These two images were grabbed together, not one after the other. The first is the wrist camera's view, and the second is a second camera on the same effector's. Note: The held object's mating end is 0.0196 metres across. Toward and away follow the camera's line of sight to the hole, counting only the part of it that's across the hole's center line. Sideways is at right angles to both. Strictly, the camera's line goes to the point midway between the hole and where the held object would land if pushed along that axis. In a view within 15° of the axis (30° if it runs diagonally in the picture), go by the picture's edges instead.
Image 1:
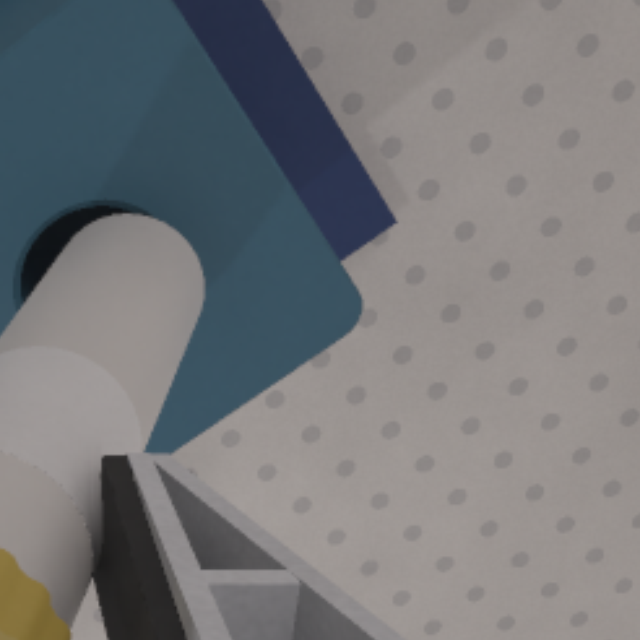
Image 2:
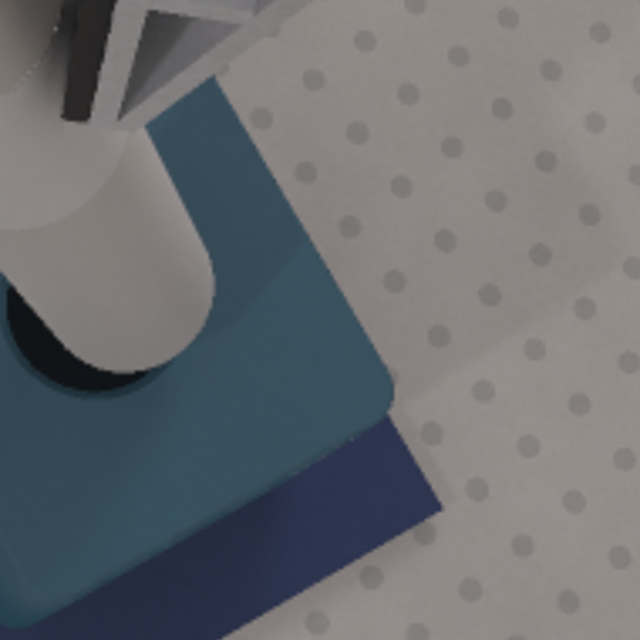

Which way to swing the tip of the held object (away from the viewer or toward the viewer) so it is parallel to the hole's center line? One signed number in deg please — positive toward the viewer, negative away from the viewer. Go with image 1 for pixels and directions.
11

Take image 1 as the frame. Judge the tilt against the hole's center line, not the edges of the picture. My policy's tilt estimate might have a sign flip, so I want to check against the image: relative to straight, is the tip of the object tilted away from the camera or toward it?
The tip is tilted away from the camera.

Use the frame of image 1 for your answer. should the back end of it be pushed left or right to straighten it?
right

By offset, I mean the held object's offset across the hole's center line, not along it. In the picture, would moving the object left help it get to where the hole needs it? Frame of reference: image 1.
Yes

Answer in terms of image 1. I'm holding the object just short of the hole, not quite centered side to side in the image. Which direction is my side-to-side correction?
Leftward.
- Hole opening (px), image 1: (96, 283)
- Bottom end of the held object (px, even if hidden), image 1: (129, 285)
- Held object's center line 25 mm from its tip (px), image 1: (91, 353)
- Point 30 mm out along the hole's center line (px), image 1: (139, 372)
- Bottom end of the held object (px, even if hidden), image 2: (130, 292)
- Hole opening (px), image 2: (94, 304)
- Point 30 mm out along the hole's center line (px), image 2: (133, 232)
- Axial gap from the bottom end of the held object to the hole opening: 4 mm
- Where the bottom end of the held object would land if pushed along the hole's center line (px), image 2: (125, 300)
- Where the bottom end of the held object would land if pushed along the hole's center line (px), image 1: (124, 275)
